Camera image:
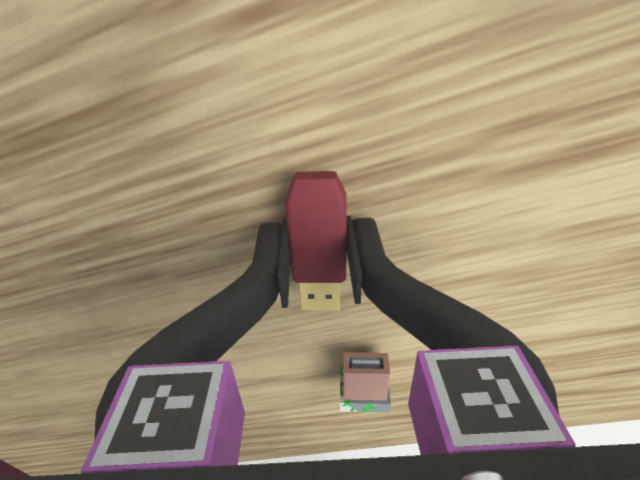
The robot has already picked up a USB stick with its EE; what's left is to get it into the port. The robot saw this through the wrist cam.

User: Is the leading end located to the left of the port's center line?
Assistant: yes

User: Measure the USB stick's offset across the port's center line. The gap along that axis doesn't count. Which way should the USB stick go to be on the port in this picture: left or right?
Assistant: right

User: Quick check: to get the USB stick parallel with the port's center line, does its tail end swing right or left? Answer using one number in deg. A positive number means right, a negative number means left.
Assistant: 0

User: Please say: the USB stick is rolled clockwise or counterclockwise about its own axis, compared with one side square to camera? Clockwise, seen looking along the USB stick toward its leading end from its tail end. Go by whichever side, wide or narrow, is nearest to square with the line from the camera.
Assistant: clockwise

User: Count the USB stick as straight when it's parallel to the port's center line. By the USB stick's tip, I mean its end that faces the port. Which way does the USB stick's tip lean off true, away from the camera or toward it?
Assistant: Toward

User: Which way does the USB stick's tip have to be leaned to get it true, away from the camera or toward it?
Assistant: Away

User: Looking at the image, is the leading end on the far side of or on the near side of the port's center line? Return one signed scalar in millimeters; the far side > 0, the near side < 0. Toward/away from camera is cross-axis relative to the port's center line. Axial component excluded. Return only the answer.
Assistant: +0.6
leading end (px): [320, 306]
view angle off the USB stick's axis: 49°
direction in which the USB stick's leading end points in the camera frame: [0.03, 0.86, 0.51]

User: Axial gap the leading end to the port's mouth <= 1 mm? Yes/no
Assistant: no
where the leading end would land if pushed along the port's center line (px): [323, 360]
